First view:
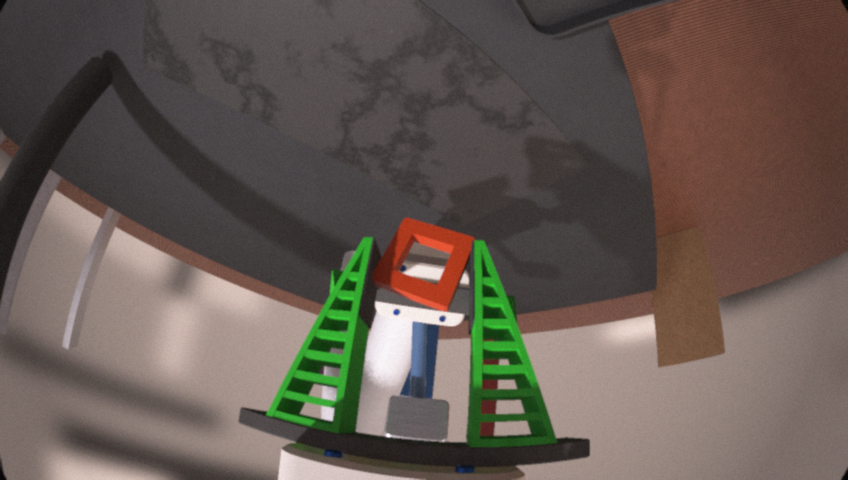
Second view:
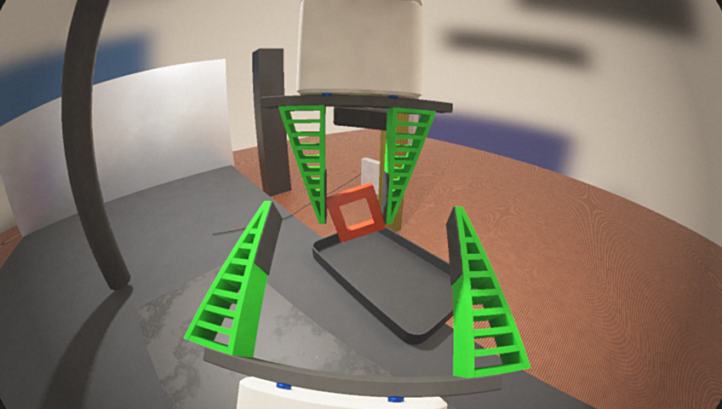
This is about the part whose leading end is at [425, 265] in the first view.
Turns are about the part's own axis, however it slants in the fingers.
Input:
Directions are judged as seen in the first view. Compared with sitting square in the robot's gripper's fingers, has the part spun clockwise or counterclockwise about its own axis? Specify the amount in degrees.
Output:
Clockwise, 19°
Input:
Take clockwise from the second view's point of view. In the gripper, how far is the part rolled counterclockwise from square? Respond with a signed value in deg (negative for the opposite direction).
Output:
19
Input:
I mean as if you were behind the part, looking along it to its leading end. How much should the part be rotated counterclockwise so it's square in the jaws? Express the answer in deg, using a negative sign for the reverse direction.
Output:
19
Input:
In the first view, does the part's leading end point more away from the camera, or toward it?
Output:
Away
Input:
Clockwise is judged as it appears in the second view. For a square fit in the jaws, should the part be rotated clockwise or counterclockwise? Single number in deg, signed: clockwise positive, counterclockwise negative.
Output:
19
